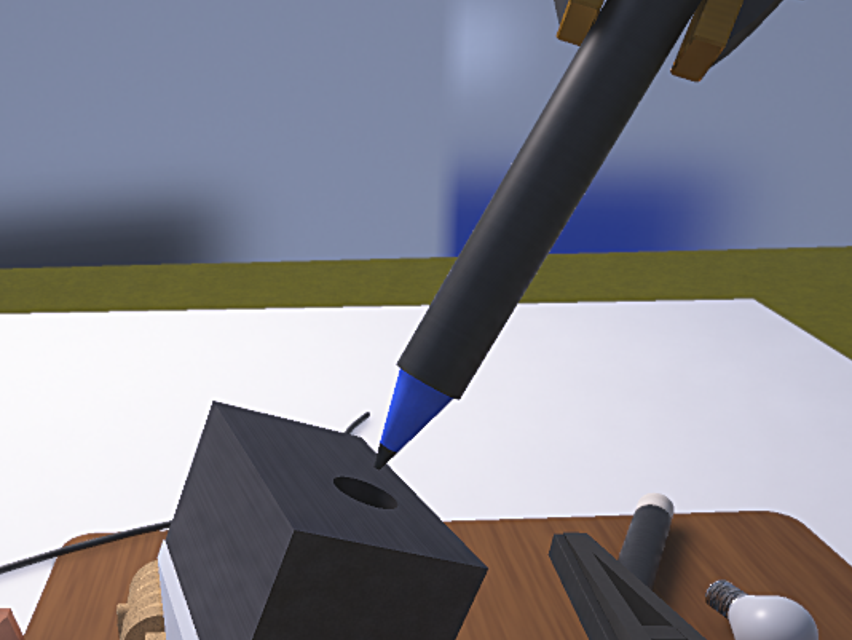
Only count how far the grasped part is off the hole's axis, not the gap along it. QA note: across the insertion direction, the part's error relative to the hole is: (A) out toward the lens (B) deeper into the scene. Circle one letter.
A
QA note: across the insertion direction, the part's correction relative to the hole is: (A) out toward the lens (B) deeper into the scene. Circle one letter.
B
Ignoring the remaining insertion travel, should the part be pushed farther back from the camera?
Yes.
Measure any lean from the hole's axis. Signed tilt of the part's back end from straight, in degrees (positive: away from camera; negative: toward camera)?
+4.5°
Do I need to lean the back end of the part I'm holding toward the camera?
Yes.
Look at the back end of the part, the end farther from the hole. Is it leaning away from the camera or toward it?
Away
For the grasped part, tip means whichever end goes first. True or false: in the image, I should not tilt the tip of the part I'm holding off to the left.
True
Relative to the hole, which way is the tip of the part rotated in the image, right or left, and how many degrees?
Left, 8.2 degrees
